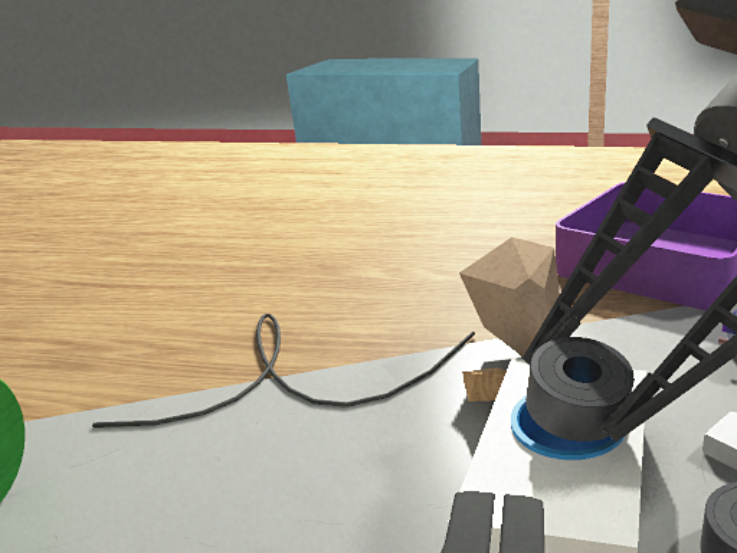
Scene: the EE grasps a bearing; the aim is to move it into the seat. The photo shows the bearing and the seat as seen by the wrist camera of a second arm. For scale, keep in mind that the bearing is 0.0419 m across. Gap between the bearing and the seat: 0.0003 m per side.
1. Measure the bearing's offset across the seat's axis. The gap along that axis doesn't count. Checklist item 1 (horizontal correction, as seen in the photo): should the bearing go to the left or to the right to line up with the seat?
Left

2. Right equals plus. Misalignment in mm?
2.9 mm

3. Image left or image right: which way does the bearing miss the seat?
Image right

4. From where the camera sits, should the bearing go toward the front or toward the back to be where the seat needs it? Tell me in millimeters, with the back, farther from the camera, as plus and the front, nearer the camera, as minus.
+2.9 mm

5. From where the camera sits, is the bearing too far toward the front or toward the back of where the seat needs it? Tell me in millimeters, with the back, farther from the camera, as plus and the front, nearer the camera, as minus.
-2.9 mm

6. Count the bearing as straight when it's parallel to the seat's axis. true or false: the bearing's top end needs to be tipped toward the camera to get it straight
false

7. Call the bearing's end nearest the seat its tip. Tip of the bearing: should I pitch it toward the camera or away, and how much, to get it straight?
Toward, 9°

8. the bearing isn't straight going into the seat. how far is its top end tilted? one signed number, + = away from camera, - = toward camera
-9°

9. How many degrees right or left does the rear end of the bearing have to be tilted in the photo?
7° left.
